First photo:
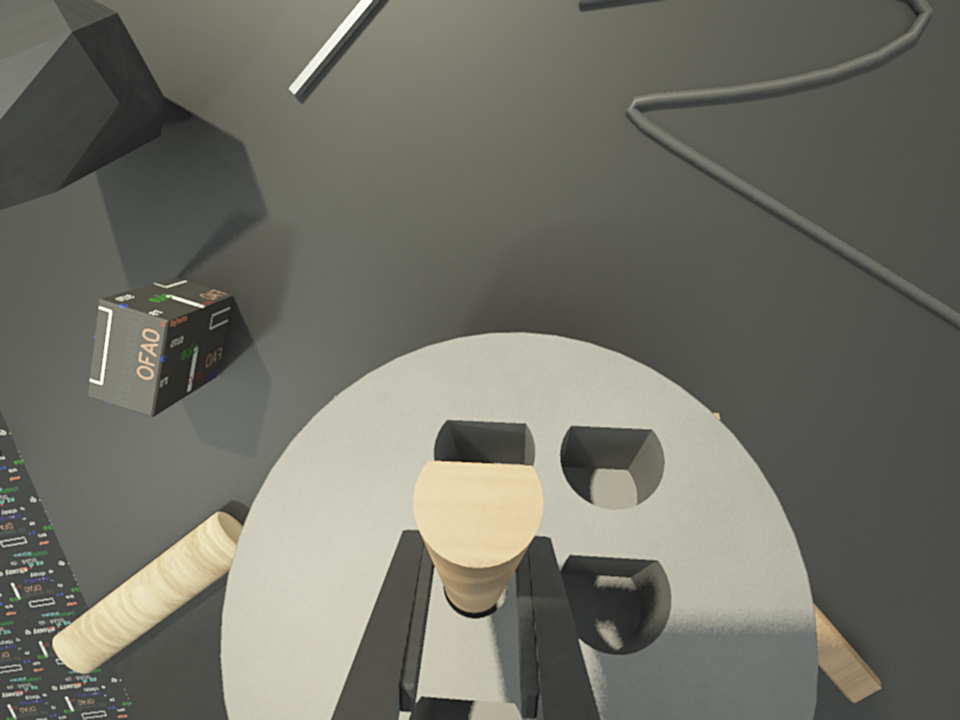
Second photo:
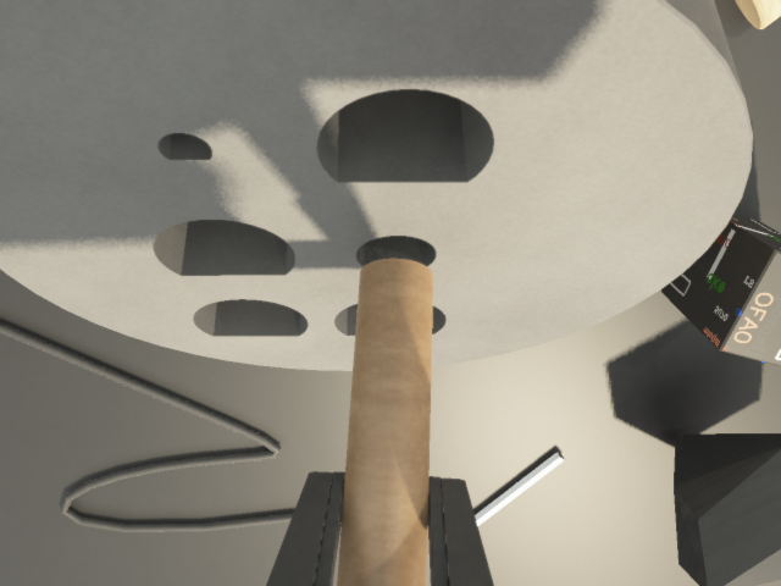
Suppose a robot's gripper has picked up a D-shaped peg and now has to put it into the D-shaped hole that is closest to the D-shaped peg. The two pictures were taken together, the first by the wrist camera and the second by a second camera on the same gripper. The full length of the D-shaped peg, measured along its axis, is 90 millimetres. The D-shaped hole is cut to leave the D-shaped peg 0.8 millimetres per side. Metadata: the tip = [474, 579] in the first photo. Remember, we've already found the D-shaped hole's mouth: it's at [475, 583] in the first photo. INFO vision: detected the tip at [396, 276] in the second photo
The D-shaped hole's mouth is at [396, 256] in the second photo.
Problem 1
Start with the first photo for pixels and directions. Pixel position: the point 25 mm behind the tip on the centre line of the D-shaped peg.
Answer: [475, 567]

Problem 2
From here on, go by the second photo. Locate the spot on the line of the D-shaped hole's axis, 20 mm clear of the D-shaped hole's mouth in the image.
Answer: [398, 350]

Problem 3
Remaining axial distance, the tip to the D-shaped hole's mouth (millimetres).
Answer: 4.2 mm

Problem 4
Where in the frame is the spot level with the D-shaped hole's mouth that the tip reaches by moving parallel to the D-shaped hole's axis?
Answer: [396, 257]

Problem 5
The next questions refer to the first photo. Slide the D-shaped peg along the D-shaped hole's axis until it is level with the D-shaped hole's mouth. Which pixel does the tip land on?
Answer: [475, 581]

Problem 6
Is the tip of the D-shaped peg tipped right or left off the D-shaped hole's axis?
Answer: left

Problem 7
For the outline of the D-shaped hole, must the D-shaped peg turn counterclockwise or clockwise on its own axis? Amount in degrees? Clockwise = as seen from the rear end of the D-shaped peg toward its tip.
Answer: 1° clockwise

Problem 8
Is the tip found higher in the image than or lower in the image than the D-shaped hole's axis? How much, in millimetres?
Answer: 0.5 mm higher

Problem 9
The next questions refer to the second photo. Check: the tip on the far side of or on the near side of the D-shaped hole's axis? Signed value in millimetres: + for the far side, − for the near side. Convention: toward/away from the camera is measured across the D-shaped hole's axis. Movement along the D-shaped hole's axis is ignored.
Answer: 0.5
